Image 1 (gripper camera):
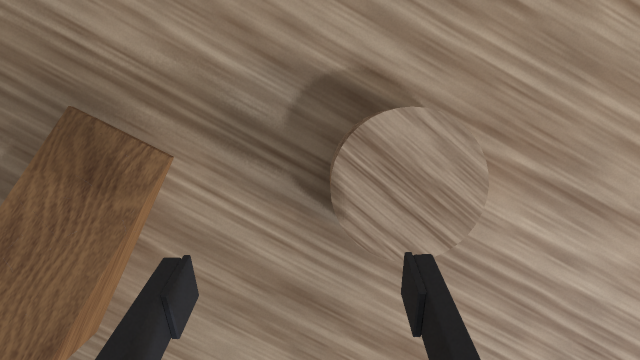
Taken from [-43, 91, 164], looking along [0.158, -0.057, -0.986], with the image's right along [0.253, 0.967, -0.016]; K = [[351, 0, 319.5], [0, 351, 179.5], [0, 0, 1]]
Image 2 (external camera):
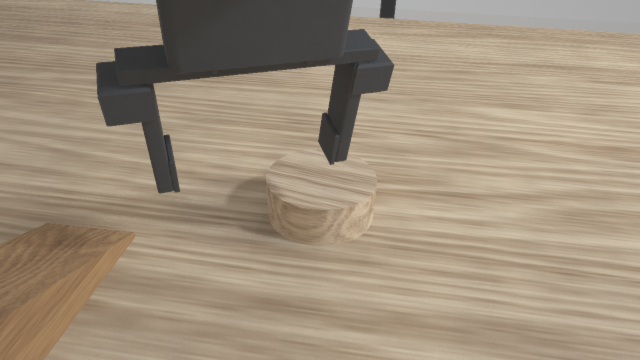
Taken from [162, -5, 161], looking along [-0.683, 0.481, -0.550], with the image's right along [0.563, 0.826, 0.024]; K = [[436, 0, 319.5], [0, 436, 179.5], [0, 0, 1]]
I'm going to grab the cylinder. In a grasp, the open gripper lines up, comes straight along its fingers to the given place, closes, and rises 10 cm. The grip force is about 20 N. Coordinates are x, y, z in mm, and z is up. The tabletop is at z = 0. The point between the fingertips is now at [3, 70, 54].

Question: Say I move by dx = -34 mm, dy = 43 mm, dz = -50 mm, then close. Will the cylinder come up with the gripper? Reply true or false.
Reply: false

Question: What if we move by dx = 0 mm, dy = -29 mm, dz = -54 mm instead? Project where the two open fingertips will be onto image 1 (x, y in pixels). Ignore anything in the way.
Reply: [179, 241] and [319, 239]

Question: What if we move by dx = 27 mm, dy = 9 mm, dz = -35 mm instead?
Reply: [262, 291] and [419, 289]
